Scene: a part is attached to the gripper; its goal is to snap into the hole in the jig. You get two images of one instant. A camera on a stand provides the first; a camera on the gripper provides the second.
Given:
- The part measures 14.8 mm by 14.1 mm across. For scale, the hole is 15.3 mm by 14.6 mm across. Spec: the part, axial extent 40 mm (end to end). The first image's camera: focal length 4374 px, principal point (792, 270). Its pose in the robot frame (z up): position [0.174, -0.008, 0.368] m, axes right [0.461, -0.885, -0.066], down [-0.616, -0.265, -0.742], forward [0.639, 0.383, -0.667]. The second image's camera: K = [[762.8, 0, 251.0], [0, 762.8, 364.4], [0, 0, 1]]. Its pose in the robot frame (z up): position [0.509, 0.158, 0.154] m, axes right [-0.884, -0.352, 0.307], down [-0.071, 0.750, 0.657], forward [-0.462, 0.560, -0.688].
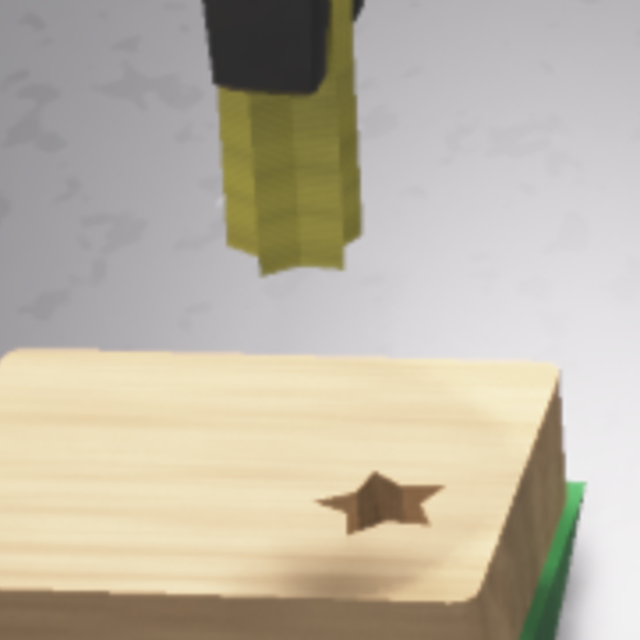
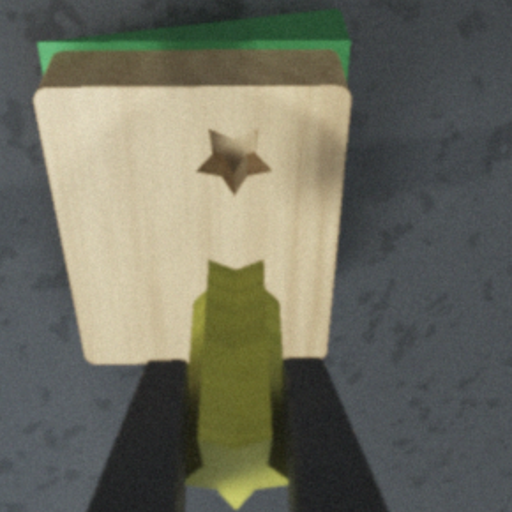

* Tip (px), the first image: (297, 250)
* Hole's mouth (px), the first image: (382, 503)
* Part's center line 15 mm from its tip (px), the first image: (290, 123)
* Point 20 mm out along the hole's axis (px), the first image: (368, 343)
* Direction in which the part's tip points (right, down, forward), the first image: [0.00, 0.91, 0.42]
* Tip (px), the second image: (236, 290)
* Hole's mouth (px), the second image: (233, 160)
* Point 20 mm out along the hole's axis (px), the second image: (235, 217)
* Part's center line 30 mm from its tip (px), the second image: (235, 418)
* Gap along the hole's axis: 31.2 mm
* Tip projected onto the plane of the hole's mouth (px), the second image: (234, 192)
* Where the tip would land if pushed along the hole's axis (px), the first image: (320, 501)
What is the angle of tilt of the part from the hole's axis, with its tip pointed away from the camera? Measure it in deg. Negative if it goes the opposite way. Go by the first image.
0
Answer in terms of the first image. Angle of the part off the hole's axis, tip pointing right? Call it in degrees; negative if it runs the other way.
-2
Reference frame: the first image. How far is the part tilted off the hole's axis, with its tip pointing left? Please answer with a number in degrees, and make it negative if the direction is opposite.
2
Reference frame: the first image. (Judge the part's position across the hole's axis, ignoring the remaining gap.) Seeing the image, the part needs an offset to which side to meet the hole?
The right
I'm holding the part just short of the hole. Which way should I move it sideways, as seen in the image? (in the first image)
Right.
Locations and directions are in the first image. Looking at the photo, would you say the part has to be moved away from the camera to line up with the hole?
No
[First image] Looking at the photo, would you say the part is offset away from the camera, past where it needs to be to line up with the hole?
Yes
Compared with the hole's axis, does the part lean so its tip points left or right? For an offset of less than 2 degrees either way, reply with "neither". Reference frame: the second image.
neither
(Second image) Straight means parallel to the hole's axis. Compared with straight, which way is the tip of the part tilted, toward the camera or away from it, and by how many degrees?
Away from the camera, 2°
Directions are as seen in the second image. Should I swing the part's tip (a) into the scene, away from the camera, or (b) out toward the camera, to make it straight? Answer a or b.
b
